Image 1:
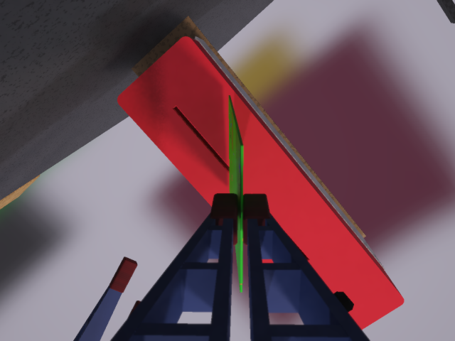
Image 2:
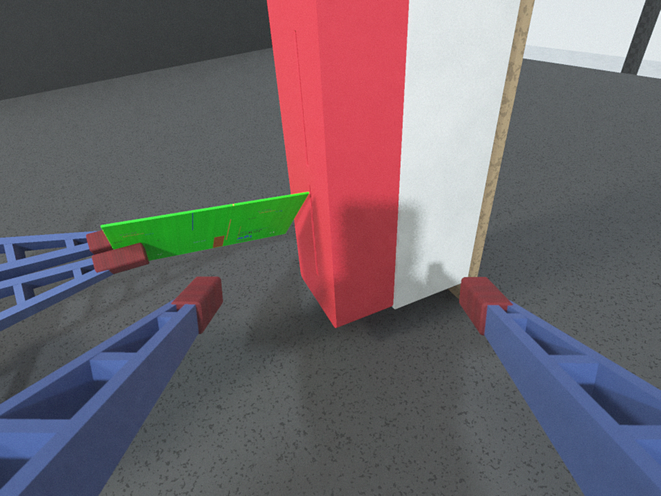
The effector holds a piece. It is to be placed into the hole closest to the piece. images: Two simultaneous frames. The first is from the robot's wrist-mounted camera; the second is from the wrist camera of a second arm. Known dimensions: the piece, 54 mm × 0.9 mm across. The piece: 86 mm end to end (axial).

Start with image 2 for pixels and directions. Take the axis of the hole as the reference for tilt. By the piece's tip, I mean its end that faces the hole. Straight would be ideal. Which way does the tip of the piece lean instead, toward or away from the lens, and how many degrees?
Away from the lens, 3°
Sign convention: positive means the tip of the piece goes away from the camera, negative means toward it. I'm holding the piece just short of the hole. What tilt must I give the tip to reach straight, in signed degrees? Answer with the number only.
-3
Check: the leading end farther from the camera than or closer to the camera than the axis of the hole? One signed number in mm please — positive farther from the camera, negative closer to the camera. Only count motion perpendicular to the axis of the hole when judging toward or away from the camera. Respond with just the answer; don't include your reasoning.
+4.7
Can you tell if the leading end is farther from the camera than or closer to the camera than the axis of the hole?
farther
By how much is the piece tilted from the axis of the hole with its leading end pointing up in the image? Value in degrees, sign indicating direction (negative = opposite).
-5
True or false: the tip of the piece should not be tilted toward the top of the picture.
False
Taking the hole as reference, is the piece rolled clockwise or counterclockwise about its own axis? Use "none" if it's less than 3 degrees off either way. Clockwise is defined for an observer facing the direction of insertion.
clockwise
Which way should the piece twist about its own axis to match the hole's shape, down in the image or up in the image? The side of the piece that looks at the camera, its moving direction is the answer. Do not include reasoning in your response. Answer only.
up
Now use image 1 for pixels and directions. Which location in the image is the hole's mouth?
[208, 145]
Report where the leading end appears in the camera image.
[229, 145]
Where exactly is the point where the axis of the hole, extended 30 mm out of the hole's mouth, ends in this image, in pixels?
[202, 159]
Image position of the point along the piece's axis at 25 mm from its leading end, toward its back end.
[232, 160]
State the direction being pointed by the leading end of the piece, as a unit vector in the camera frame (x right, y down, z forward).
[-0.05, -0.36, 0.93]
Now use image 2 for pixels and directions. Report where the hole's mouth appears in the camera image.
[313, 233]
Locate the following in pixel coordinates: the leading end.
[296, 215]
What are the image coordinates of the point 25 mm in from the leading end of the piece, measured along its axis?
[248, 223]
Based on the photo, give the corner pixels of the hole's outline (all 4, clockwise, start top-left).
[308, 185], [309, 187], [317, 274], [316, 272]
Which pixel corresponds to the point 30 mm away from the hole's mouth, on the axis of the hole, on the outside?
[257, 250]
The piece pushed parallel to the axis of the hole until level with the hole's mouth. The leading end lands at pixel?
[304, 212]
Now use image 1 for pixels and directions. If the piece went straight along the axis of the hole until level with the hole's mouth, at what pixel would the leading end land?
[230, 143]
